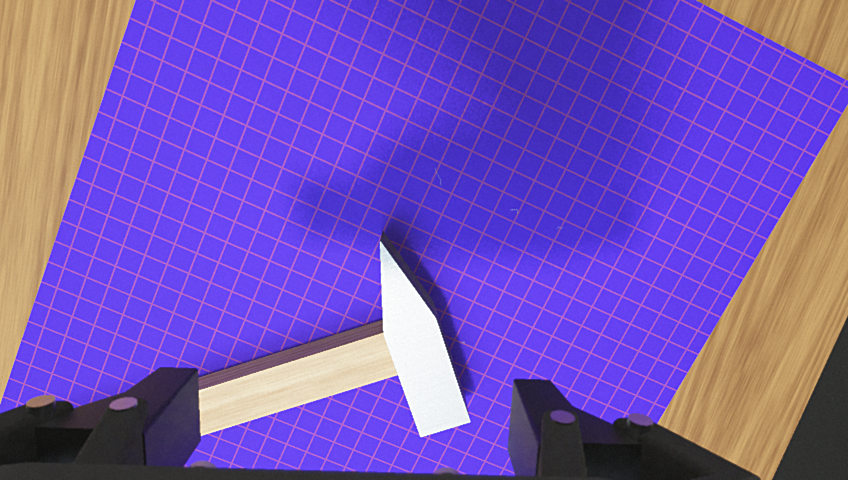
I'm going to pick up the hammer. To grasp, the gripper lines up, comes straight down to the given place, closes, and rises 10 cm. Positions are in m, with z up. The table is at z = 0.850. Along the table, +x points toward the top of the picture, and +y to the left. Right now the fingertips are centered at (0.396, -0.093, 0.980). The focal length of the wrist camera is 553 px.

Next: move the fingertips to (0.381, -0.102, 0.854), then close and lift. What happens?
It's held firmly, and lifts cleanly.

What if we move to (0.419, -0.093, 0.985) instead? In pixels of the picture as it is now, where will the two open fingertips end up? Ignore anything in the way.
(180, 315) and (517, 327)

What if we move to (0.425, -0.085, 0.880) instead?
(268, 211) and (450, 218)

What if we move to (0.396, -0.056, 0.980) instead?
(35, 408) and (352, 417)

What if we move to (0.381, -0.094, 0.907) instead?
(279, 342) and (476, 349)

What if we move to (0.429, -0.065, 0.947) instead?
(132, 235) and (394, 246)

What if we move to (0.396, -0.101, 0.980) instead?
(236, 405) and (546, 414)

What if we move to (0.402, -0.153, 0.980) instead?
(461, 376) and (767, 386)

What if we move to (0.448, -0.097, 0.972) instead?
(211, 174) and (528, 188)
